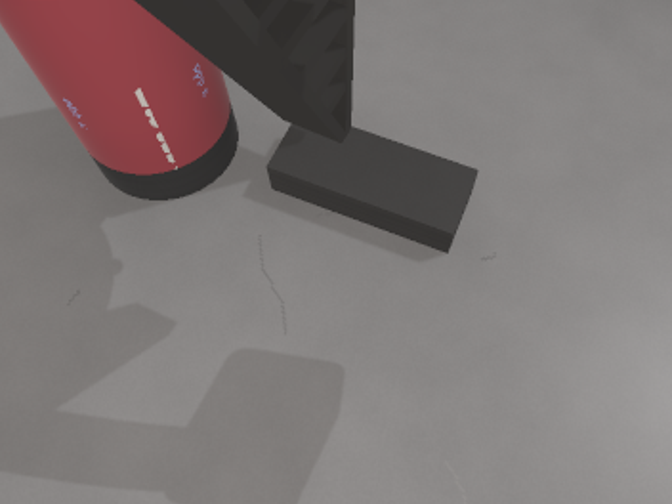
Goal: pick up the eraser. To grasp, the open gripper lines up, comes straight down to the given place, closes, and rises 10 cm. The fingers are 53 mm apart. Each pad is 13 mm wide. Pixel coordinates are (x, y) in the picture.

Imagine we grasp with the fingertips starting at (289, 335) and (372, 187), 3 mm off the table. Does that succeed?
No
